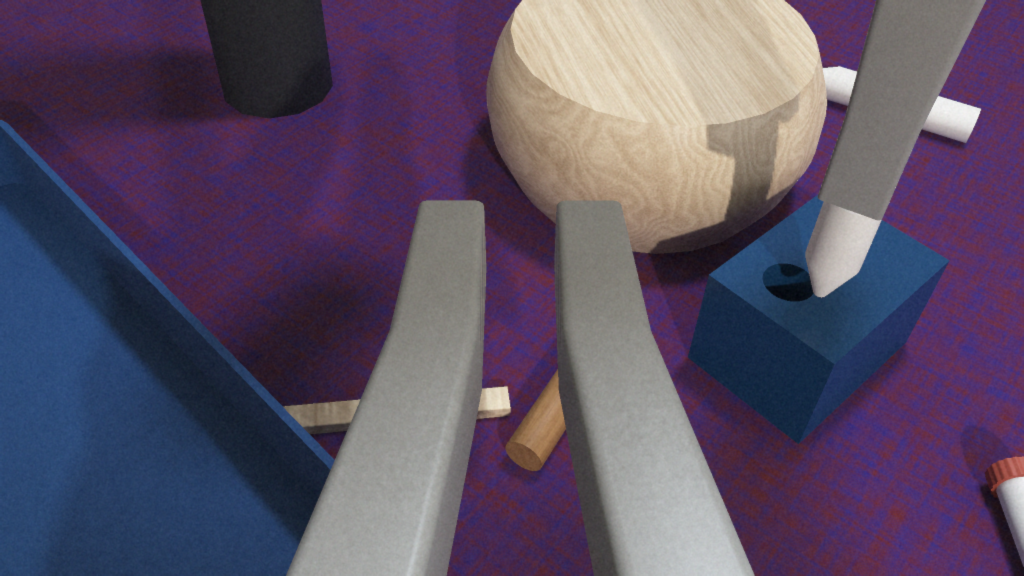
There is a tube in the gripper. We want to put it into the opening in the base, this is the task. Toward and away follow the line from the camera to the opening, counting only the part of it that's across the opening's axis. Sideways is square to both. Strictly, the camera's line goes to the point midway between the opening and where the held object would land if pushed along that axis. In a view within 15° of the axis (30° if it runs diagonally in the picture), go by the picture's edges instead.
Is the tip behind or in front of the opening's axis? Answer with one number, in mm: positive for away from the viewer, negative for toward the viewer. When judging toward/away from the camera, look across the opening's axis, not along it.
-7

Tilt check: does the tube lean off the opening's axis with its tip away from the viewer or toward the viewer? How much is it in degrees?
0°

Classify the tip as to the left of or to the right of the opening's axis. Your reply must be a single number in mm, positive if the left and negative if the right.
-9

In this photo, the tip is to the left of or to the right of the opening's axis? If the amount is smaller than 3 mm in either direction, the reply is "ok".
Right

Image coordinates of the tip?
(819, 292)

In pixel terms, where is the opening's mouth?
(788, 282)

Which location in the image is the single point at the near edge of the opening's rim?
(782, 299)

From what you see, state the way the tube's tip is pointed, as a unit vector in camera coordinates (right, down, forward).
[-0.03, 0.69, 0.73]

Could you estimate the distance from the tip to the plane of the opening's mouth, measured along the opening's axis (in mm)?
7 mm

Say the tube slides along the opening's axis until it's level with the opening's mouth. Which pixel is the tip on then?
(813, 309)

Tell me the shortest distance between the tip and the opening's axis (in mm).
12 mm
